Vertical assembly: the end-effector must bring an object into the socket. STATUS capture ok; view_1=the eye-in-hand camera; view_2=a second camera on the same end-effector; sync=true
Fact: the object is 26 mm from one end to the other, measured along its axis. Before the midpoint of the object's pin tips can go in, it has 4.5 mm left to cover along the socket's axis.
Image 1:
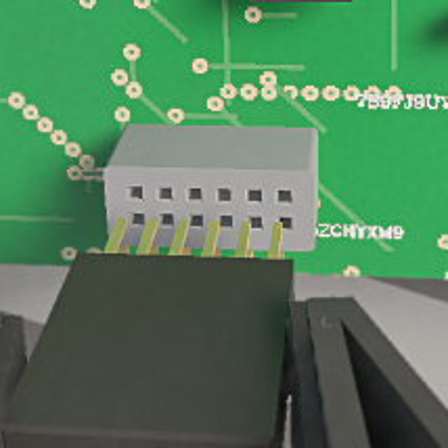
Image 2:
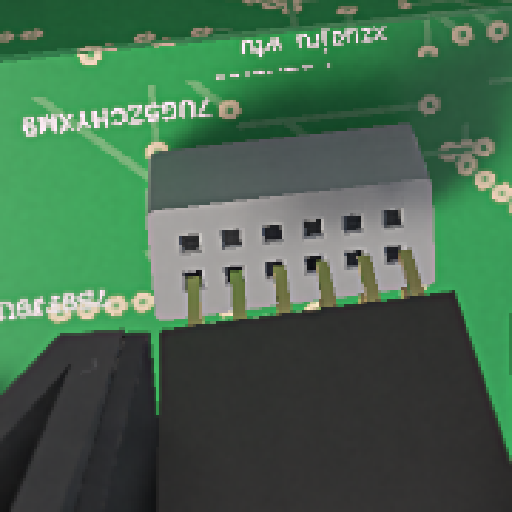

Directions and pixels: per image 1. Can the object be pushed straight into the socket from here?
Yes. It's lined up and straight, so push it straight in.

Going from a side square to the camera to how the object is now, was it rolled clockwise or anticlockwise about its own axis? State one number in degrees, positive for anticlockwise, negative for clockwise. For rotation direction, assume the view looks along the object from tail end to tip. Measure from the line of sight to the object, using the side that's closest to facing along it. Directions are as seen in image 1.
15
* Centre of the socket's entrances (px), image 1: x=209, y=208
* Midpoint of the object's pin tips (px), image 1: x=200, y=237
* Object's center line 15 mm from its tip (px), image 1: x=168, y=359
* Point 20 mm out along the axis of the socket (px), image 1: x=168, y=363
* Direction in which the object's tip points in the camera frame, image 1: [0.10, -0.30, 0.95]
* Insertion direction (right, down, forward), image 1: [0.10, -0.29, 0.95]
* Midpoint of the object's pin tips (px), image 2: x=302, y=287
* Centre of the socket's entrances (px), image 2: x=294, y=249
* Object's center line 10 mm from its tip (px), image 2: x=317, y=388
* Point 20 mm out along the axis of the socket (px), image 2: x=326, y=456
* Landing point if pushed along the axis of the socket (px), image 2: x=296, y=248
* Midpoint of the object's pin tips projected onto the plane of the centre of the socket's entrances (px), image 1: x=208, y=209

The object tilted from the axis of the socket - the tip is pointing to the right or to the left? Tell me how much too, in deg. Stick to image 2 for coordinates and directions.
0 degrees
